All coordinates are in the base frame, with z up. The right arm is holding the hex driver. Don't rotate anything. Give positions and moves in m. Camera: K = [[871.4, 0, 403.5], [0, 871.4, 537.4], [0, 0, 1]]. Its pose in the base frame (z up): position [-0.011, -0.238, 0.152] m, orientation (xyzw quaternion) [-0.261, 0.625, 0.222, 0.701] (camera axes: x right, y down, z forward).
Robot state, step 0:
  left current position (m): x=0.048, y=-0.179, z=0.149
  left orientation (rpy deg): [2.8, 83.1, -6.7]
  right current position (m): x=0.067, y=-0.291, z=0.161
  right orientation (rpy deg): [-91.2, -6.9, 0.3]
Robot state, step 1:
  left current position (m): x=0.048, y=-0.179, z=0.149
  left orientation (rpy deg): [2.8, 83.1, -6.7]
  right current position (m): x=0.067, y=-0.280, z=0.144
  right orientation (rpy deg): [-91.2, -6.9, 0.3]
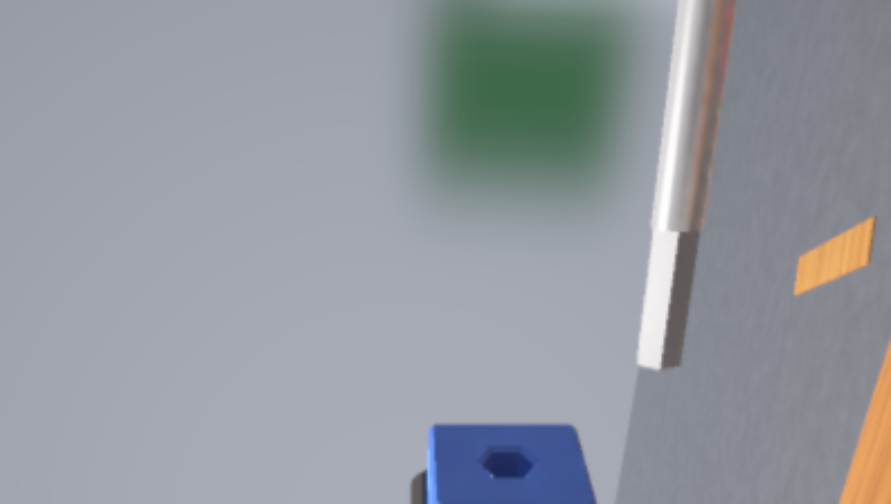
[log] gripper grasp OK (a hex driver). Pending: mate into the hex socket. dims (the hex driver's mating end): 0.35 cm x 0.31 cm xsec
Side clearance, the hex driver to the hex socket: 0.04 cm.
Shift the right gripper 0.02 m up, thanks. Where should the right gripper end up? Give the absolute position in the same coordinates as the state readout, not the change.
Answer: x=0.067, y=-0.280, z=0.164
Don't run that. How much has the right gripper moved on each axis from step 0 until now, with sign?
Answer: x=0.000, y=0.011, z=-0.017
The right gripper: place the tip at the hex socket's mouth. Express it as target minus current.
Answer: x=-0.002, y=0.008, z=0.011
